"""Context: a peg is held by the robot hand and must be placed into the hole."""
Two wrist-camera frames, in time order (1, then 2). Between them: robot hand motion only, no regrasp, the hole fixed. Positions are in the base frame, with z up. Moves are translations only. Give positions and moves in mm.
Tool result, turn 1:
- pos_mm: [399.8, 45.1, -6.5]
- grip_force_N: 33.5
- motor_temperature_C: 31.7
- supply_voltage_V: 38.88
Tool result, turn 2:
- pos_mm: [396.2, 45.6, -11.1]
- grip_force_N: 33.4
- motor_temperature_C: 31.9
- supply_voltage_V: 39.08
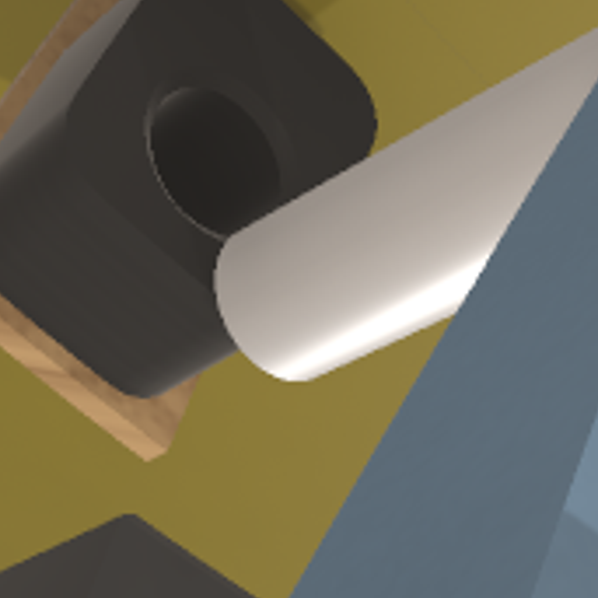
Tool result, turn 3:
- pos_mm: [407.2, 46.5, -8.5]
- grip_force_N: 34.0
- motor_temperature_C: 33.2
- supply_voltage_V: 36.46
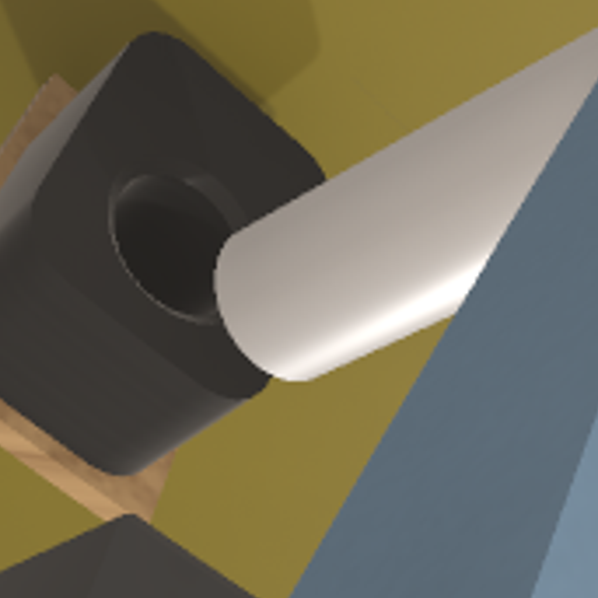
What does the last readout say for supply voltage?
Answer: 36.46 V
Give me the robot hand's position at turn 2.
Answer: [396.2, 45.6, -11.1]
